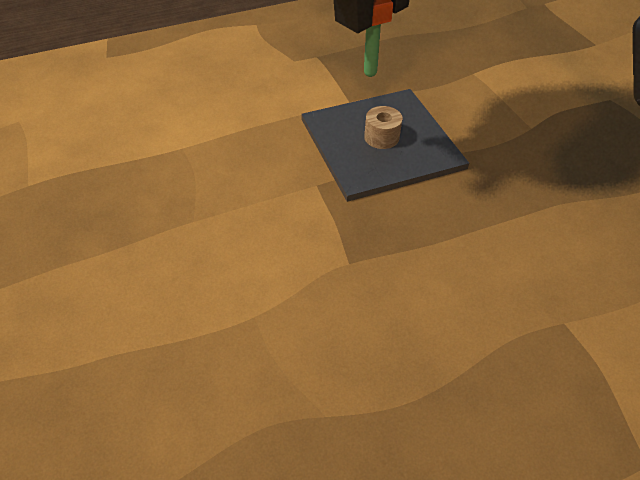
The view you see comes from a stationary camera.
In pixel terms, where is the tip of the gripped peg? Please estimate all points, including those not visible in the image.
(370, 75)
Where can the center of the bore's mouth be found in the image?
(384, 117)
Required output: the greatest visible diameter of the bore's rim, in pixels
15
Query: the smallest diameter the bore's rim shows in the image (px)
10
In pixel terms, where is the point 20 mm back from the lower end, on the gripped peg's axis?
(372, 39)
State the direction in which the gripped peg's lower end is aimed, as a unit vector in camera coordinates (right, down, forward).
[0.03, 0.62, 0.79]
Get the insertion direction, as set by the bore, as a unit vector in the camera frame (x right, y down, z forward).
[0.00, 0.63, 0.78]
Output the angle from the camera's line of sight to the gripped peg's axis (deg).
55.1
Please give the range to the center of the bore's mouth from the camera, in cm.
31.4 cm
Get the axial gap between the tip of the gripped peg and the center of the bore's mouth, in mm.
33.3
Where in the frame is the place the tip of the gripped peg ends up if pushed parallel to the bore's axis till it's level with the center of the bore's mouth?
(365, 128)
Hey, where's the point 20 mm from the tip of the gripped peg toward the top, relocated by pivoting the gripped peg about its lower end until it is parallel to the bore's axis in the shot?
(373, 38)
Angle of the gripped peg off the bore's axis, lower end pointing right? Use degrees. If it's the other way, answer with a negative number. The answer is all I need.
1.5
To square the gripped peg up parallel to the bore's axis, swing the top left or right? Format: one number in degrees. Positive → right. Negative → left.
1.5
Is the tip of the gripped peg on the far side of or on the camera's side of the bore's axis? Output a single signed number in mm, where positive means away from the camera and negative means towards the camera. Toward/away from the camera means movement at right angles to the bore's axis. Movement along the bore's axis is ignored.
-11.1
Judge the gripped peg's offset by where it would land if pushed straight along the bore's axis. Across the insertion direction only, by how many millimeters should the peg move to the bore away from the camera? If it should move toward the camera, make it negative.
+11.1 mm
